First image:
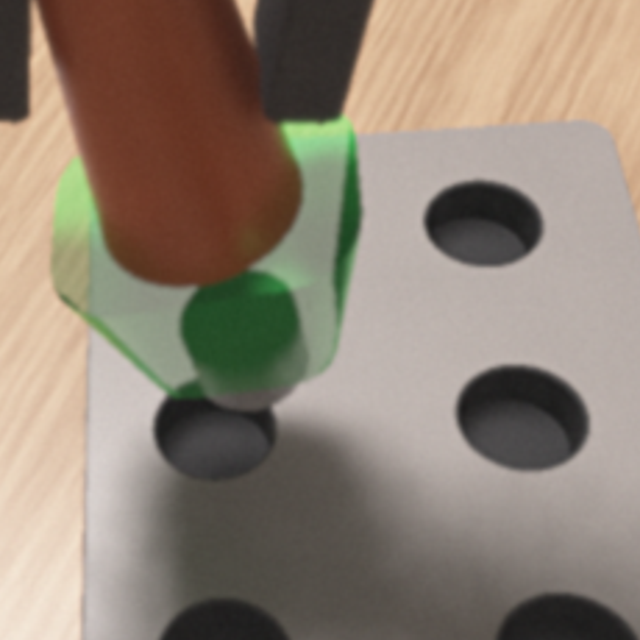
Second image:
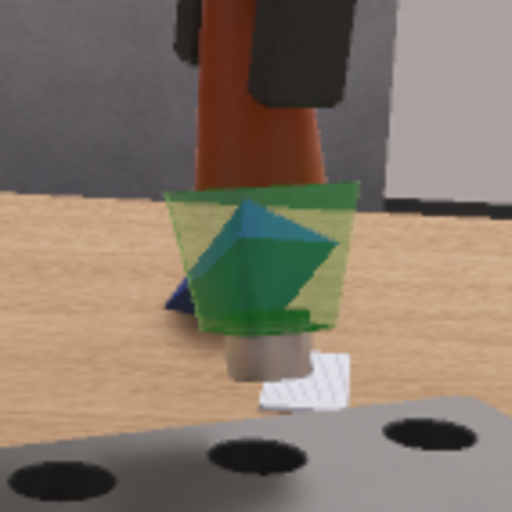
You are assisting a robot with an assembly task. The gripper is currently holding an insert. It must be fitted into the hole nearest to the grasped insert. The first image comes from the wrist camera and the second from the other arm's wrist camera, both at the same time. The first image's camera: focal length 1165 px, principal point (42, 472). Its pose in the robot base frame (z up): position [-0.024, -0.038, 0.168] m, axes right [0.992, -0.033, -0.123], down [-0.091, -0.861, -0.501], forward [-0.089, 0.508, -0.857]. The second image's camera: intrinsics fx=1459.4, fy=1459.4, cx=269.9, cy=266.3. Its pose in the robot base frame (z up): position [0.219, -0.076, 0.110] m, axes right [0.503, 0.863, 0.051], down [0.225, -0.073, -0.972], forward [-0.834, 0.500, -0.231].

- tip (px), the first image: (253, 365)
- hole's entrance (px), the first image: (214, 427)
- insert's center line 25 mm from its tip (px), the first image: (218, 259)
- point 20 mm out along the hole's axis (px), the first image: (214, 354)
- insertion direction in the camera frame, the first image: [0.12, 0.50, 0.86]
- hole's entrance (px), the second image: (257, 456)
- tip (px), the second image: (270, 376)
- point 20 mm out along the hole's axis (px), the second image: (262, 358)
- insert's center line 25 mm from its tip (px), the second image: (263, 245)
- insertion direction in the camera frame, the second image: [-0.05, 0.97, 0.23]
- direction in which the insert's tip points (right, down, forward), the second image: [0.05, 1.00, 0.05]
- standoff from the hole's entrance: 18.1 mm
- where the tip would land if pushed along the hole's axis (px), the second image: (265, 466)
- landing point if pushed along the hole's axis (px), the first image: (249, 431)
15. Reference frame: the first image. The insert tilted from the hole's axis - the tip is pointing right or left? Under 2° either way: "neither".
right
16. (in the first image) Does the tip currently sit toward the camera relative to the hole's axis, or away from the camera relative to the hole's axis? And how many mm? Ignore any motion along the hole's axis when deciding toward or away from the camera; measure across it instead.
0.6 mm toward
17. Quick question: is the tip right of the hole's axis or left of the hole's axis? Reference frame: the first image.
right
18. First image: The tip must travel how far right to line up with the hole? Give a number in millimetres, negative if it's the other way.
-5.6
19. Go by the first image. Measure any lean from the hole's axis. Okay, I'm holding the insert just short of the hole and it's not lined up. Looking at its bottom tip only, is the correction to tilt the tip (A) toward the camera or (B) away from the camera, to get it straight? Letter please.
A
